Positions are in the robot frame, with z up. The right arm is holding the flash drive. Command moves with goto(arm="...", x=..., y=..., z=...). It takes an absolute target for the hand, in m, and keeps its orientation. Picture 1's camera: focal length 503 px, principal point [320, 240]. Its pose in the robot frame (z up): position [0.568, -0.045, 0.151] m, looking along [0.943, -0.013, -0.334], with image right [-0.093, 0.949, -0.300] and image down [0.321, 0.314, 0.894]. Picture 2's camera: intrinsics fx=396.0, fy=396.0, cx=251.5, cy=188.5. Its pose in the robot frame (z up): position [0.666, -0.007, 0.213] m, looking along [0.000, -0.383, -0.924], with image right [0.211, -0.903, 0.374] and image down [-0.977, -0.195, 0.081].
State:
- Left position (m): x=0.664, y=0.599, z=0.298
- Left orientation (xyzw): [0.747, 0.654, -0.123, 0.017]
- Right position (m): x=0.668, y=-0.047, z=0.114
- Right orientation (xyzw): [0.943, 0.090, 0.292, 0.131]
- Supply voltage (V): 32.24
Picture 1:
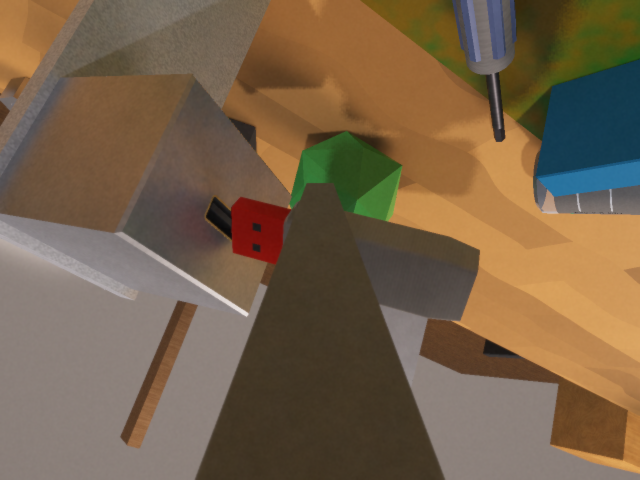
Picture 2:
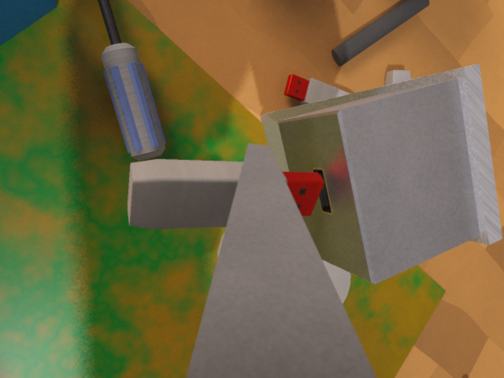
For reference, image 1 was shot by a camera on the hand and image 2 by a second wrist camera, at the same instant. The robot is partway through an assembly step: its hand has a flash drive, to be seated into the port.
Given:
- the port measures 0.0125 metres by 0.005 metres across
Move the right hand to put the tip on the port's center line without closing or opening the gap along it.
goto(arm="right", x=0.668, y=-0.047, z=0.113)

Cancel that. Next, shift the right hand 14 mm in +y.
goto(arm="right", x=0.668, y=-0.033, z=0.114)
